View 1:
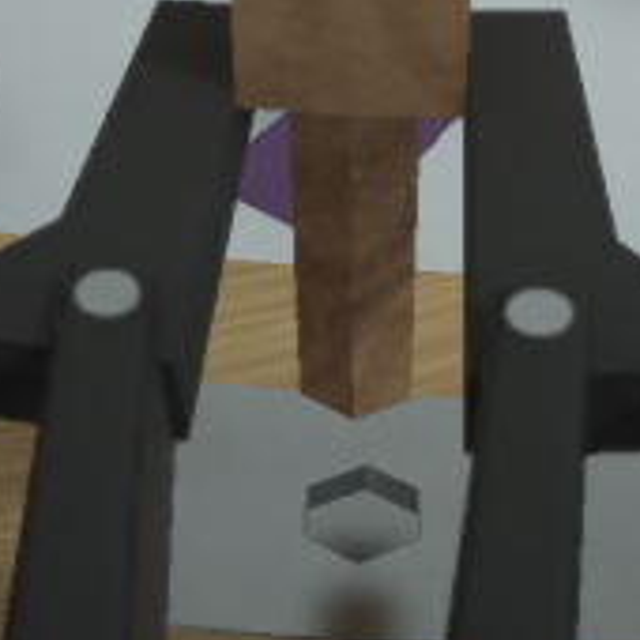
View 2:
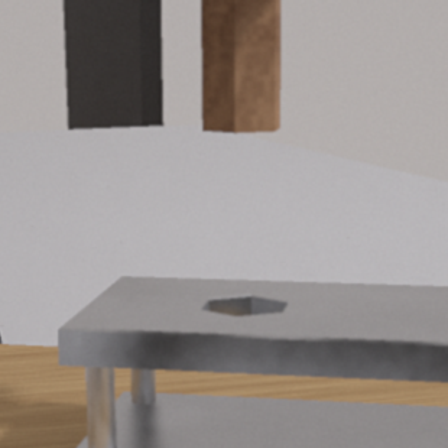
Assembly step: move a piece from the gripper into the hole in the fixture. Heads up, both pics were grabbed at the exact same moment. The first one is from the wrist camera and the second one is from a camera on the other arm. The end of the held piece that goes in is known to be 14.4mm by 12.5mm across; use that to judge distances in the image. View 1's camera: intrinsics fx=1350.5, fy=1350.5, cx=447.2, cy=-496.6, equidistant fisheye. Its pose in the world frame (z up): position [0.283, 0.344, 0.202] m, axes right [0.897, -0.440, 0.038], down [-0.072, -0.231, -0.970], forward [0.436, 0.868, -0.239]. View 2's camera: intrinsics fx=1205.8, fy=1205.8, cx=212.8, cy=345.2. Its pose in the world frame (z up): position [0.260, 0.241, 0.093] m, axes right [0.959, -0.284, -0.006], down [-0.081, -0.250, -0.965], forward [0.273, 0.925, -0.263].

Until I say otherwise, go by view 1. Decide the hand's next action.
It's lined up and straight, so slide it straight in.
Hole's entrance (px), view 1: (361, 512)
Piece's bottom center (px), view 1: (357, 374)
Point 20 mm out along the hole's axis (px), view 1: (361, 427)
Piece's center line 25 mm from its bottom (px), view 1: (356, 228)
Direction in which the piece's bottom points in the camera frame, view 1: [-0.04, 0.97, 0.24]
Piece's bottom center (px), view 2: (241, 129)
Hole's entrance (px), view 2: (244, 305)
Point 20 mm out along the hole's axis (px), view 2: (244, 193)
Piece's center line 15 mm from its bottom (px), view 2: (241, 39)
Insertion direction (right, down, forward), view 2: [0.01, 0.96, 0.26]
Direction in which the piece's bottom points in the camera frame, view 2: [0.01, 0.97, 0.26]
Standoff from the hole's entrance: 31 mm
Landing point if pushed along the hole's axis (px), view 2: (241, 305)
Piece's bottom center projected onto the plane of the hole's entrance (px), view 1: (357, 512)
